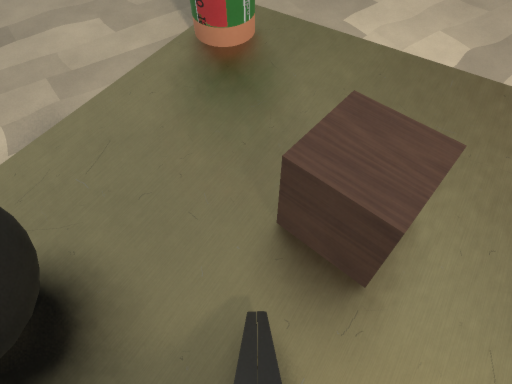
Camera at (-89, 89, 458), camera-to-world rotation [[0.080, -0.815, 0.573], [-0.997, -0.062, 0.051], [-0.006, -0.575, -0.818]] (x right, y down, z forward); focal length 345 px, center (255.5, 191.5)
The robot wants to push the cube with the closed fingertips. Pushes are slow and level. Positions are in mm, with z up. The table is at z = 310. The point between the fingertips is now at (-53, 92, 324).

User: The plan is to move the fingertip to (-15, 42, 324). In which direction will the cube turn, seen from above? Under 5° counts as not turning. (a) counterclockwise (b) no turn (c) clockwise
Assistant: a
